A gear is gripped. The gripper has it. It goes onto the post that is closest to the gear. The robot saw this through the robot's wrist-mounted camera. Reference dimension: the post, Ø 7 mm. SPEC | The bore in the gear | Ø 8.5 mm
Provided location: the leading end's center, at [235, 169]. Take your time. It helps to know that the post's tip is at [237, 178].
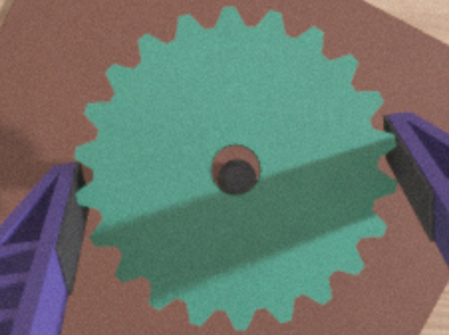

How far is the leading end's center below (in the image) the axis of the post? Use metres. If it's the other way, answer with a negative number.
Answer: -0.0015
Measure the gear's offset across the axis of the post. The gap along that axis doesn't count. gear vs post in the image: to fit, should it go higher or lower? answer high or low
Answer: low
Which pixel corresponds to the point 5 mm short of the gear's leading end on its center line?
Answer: [235, 169]
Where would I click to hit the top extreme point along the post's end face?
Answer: [237, 166]
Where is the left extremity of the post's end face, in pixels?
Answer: [225, 178]
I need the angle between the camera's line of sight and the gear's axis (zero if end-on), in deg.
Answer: 0°
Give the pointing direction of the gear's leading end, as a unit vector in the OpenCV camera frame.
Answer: [0.03, -0.05, 1.00]
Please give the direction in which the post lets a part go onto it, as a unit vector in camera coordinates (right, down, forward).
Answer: [0.03, -0.05, 1.00]
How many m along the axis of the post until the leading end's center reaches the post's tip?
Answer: Can't tell exactly from nearly end-on: roughly 0.0000 to 0.0150 m. A look from the side would settle it.
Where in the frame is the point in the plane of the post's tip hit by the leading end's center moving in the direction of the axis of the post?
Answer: [235, 169]
